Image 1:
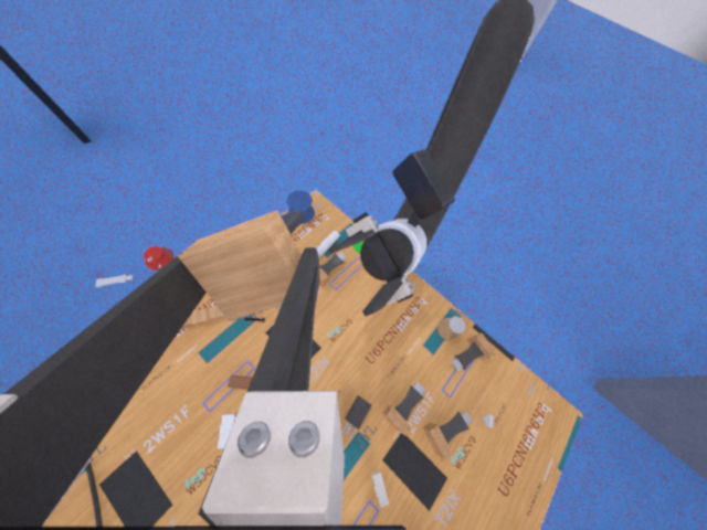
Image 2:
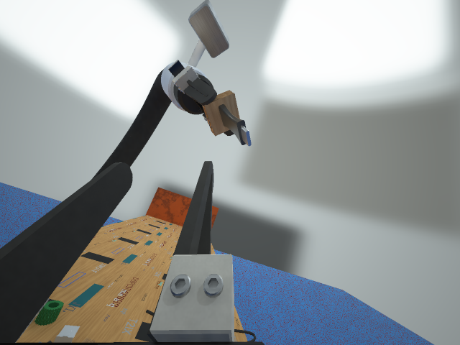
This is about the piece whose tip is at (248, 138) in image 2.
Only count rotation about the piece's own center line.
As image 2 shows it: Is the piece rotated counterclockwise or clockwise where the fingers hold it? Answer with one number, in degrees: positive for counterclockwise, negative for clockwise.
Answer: -19.1
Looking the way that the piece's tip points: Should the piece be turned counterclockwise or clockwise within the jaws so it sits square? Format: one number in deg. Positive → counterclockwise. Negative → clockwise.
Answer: -19.1
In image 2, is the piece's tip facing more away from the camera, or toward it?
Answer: Toward
